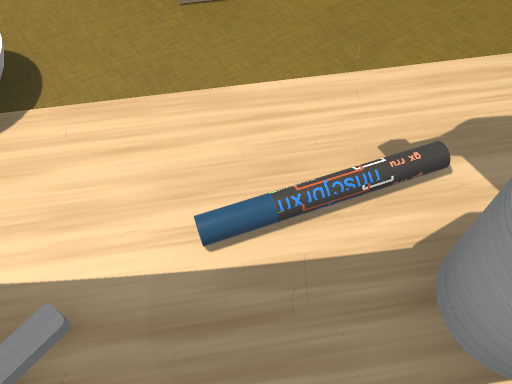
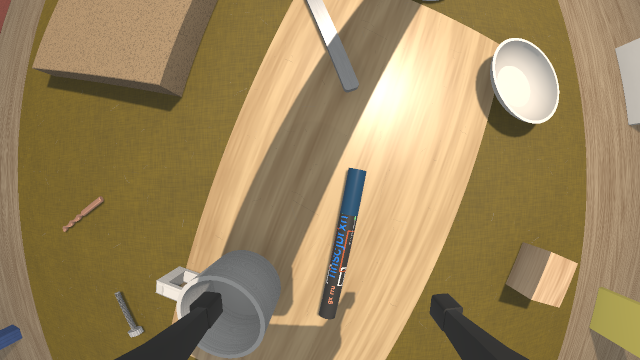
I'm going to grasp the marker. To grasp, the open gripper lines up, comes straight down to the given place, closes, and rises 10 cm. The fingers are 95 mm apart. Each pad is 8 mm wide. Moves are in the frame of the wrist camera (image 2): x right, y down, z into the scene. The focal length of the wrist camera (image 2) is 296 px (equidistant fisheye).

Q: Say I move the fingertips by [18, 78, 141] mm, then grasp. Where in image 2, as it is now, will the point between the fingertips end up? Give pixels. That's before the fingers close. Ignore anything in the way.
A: [341, 320]

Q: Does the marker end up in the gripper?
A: No

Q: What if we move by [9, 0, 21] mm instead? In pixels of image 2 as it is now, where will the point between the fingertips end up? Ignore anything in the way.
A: [342, 291]

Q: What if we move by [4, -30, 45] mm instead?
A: [331, 227]

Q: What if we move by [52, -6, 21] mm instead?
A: [423, 276]

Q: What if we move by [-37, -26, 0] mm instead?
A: [239, 251]

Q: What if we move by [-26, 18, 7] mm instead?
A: [271, 334]

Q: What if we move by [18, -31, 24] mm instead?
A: [360, 231]
